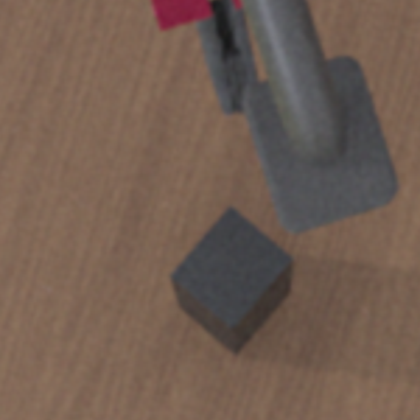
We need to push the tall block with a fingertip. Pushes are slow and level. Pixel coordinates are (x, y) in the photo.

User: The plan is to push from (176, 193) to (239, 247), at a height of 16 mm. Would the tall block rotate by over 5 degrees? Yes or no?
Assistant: Yes
